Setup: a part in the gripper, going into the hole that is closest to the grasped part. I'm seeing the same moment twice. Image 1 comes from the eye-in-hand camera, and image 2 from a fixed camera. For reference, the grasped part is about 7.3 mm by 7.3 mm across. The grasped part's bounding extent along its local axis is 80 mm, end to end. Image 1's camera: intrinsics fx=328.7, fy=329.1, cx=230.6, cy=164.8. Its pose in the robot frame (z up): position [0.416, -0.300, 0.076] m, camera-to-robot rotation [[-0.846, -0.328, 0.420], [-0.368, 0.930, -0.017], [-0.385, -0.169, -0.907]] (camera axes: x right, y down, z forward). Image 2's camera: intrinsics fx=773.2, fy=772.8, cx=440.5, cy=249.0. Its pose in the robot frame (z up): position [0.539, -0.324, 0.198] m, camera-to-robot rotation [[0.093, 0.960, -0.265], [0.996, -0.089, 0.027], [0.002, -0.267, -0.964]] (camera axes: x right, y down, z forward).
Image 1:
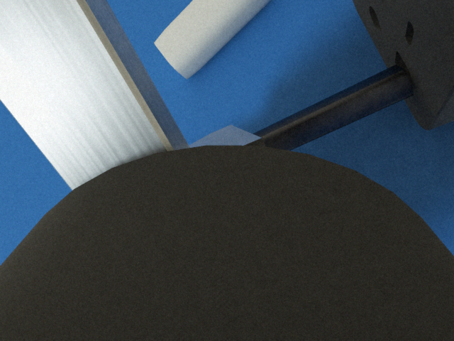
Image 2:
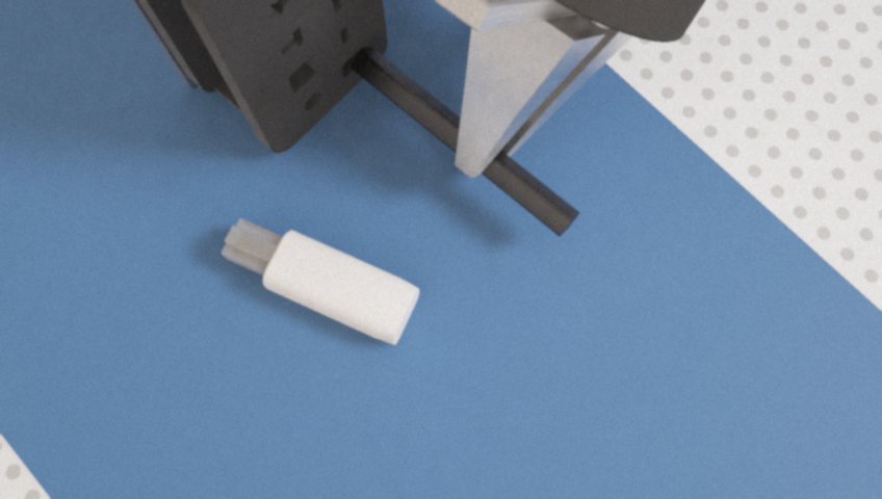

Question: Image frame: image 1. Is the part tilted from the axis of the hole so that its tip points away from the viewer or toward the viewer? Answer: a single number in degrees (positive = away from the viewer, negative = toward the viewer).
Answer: 1
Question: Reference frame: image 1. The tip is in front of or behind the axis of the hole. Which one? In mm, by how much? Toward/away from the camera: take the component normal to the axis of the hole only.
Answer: in front, 2.3 mm
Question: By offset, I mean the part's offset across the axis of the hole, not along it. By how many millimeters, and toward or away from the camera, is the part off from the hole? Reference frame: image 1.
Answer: 2.3 mm toward the camera.
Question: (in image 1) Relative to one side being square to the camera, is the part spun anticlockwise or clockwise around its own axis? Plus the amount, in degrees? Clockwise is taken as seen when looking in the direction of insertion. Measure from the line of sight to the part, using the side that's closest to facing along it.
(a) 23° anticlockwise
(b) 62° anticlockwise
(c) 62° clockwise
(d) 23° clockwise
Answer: d
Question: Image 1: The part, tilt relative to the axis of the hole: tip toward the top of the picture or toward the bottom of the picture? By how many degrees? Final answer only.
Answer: up, 1°
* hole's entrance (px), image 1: (402, 68)
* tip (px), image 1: (404, 79)
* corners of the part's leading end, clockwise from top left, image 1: (394, 63), (406, 69), (414, 96), (402, 88)
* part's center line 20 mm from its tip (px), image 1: (326, 115)
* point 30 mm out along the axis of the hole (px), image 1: (292, 119)
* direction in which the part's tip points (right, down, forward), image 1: [0.87, -0.40, -0.29]
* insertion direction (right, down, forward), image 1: [0.87, -0.39, -0.30]
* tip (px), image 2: (361, 57)
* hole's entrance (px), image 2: (351, 64)
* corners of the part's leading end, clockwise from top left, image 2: (358, 49), (372, 45), (363, 65), (349, 69)
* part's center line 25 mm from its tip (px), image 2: (423, 107)
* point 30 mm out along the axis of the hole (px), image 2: (424, 126)
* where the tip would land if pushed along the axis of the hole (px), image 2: (358, 55)
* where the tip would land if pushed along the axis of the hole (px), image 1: (409, 77)
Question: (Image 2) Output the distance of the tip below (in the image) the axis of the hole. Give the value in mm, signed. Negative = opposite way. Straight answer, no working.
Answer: -3.5
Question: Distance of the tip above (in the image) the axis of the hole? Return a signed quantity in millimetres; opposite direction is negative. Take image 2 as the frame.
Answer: 3.5
